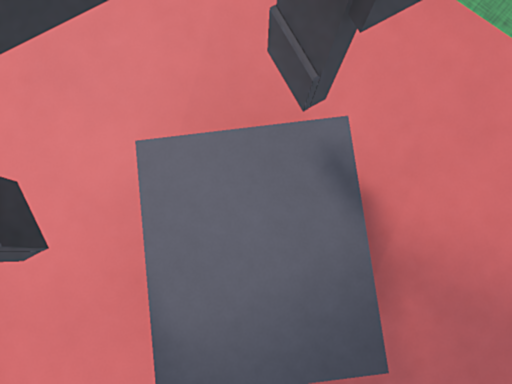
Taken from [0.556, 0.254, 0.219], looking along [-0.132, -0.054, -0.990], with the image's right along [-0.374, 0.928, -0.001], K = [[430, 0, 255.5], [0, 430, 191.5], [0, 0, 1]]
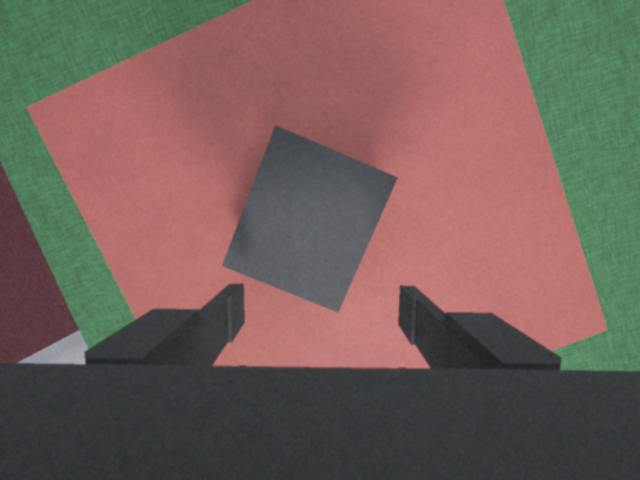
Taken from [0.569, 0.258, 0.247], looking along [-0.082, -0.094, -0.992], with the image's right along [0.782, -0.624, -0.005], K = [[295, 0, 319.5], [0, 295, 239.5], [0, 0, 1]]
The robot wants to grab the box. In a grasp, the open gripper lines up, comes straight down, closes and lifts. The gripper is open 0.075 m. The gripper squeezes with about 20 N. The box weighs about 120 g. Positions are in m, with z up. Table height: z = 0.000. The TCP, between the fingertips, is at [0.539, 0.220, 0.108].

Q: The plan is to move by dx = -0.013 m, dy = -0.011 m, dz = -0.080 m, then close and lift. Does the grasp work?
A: No

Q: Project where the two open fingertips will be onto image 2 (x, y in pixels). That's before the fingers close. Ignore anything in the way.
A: [269, 288] and [367, 289]

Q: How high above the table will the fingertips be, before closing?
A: 0.027 m
